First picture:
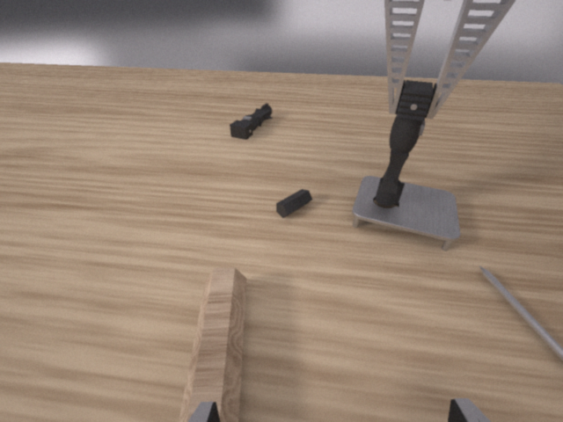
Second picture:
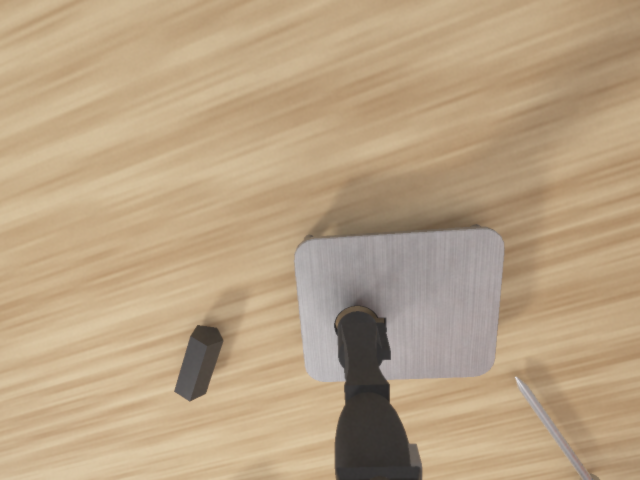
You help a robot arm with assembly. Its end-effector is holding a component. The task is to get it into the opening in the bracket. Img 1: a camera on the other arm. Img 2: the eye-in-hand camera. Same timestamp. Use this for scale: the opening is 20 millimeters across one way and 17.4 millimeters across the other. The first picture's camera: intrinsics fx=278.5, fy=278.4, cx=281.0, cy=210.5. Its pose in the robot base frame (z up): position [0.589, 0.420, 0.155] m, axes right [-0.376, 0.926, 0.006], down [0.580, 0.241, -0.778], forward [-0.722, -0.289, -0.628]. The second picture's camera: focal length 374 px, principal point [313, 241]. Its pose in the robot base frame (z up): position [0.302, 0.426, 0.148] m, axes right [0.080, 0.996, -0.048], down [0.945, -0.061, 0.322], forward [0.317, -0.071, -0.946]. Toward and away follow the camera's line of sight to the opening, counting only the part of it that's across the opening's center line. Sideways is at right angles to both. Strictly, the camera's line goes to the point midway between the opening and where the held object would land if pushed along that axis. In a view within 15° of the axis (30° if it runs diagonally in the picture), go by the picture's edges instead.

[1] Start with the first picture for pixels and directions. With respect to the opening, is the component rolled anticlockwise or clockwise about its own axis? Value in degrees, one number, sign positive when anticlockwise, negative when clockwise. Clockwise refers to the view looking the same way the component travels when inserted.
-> 0.0

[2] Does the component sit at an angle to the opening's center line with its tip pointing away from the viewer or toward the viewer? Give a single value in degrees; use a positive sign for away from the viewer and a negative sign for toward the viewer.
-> 0.0

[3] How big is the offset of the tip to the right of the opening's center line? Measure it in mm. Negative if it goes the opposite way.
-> 0.0
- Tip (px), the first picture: [384, 200]
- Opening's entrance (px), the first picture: [384, 201]
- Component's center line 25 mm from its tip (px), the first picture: [392, 174]
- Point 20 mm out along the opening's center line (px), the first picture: [390, 181]
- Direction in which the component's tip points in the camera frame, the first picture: [-0.01, 0.78, 0.63]
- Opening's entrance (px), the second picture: [357, 325]
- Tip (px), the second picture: [357, 327]
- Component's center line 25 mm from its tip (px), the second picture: [362, 367]
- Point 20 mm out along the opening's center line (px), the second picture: [360, 356]
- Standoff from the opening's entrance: 1.5 mm
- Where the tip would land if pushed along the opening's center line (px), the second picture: [357, 325]
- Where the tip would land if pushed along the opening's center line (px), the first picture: [384, 201]
